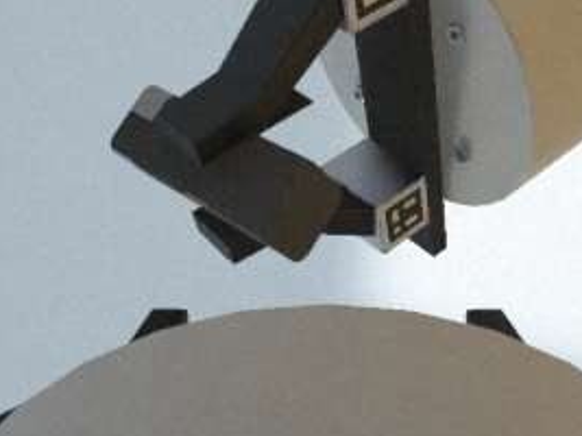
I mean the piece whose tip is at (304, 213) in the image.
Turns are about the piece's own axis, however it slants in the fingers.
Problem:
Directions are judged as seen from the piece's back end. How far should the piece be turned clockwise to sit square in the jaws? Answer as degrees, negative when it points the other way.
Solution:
-28

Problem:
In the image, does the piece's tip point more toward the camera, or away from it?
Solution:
Toward

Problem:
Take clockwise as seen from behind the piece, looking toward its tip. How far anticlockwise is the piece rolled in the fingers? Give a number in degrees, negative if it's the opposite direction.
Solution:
-28
